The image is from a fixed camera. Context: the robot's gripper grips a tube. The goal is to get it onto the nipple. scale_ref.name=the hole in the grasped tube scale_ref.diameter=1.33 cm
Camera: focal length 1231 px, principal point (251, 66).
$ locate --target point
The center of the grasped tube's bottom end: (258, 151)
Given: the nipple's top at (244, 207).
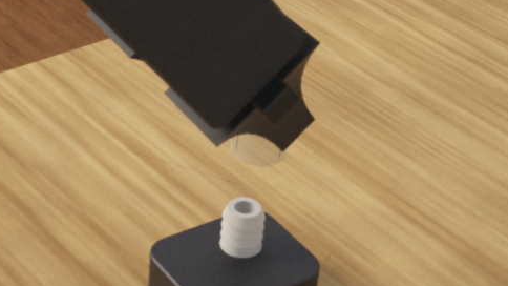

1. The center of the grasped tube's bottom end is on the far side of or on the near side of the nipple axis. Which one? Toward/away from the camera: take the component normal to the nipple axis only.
far side
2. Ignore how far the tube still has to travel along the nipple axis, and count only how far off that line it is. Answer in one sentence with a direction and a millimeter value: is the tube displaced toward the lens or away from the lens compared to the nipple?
It is displaced 1.7 mm away from the lens.
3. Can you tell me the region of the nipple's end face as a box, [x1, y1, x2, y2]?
[227, 197, 261, 217]
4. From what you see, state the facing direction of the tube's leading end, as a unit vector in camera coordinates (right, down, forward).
[-0.10, 0.87, 0.49]
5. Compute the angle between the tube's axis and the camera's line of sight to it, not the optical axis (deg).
57 degrees
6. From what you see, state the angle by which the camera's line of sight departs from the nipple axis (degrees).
53 degrees
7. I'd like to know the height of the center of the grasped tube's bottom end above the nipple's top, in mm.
19.5 mm
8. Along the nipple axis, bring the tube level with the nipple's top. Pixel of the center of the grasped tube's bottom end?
(252, 204)
